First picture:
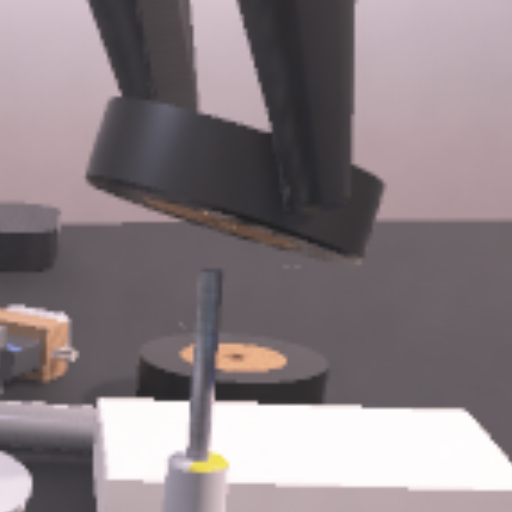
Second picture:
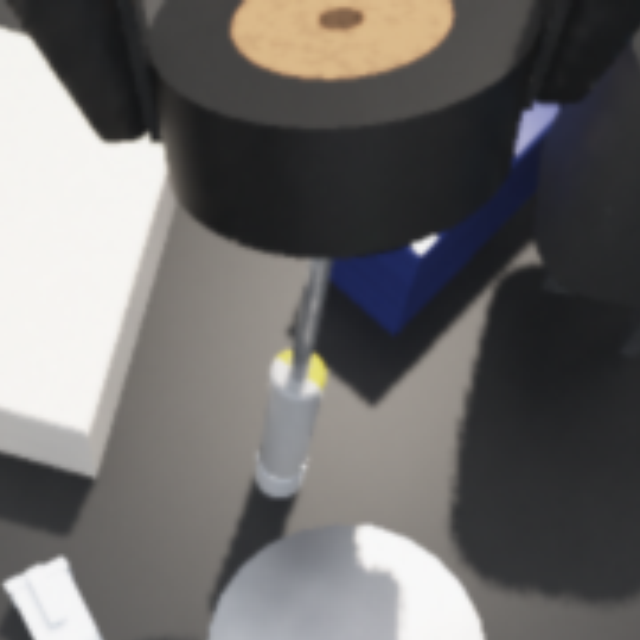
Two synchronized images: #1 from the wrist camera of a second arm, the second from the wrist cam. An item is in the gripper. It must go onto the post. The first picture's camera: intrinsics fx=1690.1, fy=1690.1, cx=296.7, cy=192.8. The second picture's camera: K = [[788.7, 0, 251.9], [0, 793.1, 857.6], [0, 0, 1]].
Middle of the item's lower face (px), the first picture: (222, 224)
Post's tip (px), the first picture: (211, 270)
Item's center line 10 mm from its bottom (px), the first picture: (241, 161)
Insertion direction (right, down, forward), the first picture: [-0.08, 0.98, 0.16]
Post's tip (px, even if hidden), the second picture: (328, 215)
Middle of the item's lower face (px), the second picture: (337, 155)
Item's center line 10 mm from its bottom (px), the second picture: (340, 51)
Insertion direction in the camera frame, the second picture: [-0.08, 0.11, 0.99]
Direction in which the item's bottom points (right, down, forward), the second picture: [0.07, 0.40, 0.92]
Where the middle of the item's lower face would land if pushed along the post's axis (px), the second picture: (327, 207)
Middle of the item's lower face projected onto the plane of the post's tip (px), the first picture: (218, 270)

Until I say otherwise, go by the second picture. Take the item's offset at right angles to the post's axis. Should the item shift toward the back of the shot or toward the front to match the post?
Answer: Toward the front

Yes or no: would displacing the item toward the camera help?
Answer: Yes

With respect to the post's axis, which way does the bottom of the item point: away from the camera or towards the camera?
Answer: Towards

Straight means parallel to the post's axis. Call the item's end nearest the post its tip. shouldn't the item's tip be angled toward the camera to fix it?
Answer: no

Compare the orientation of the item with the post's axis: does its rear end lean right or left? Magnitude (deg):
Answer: 11.0° left

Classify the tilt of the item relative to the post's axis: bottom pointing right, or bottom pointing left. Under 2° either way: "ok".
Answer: Right
